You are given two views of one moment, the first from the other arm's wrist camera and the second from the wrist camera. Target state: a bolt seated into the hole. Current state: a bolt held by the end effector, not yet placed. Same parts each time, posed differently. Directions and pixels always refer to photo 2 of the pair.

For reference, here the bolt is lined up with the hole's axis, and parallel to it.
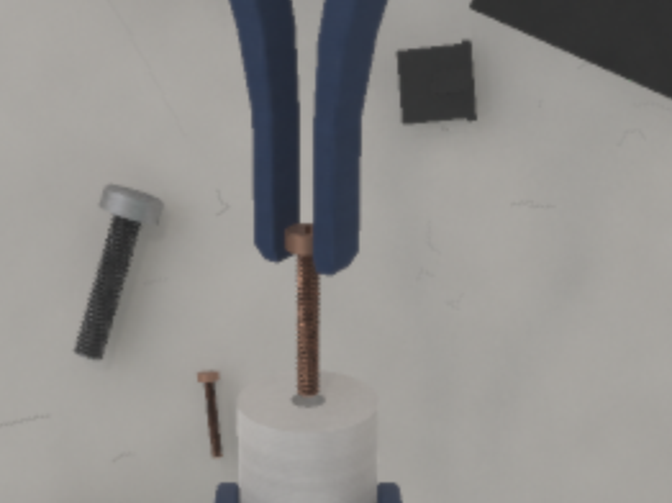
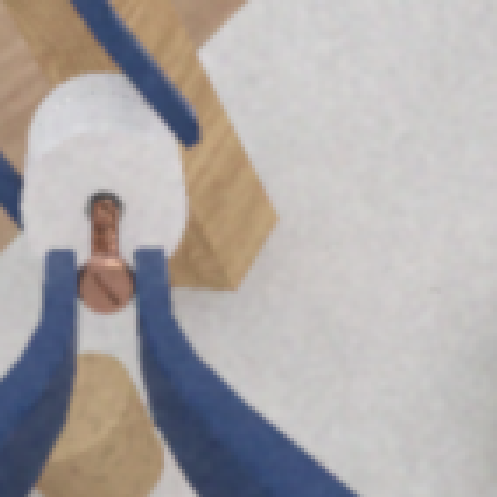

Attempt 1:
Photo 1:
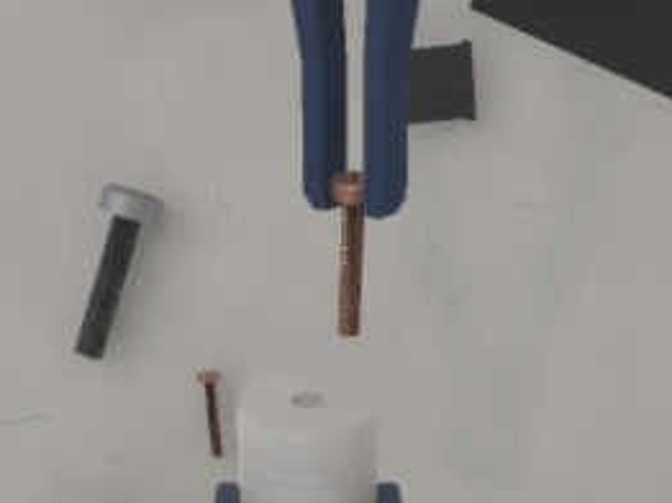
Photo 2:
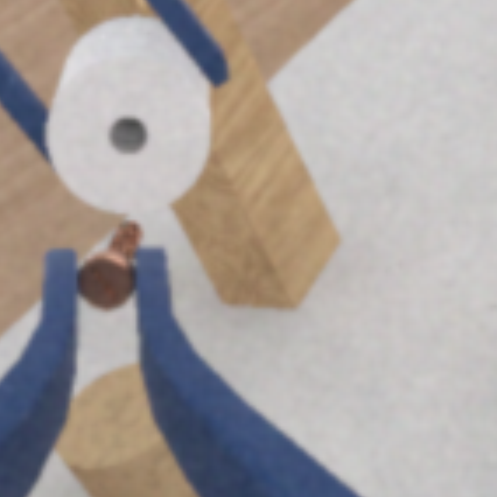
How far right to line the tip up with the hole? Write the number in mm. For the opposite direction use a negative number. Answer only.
-1.5
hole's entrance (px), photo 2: (128, 135)

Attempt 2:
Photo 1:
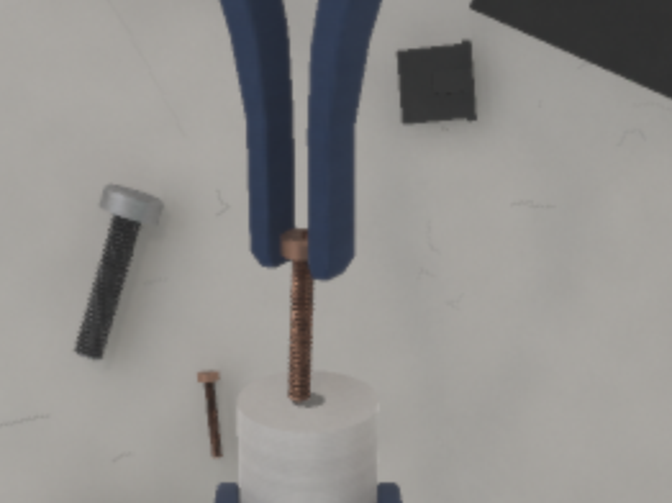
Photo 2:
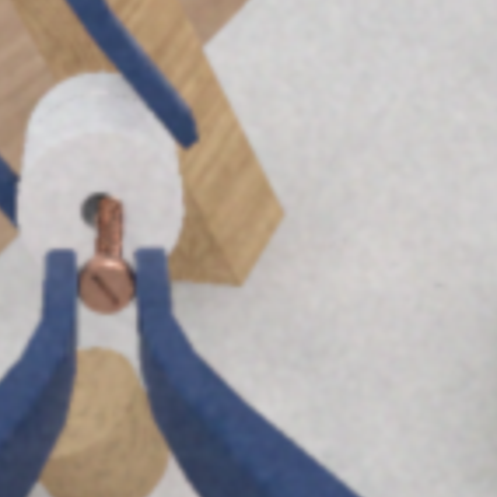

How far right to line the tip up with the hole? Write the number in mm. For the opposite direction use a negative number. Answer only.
-1.2
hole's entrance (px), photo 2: (99, 211)

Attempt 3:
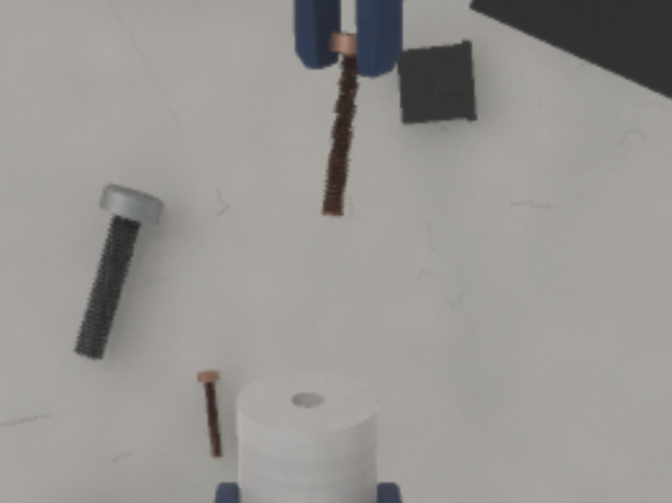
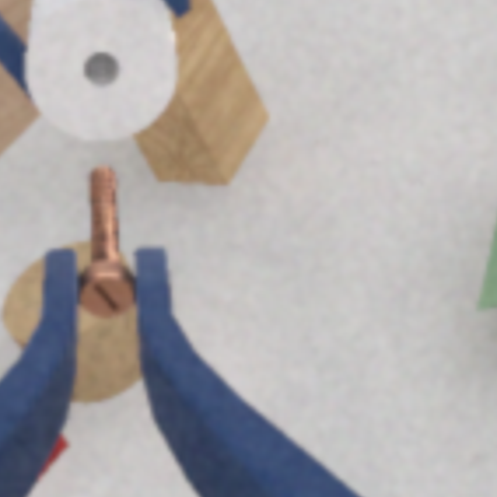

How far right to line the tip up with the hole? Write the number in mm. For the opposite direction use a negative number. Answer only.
0.2
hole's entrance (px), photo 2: (101, 69)
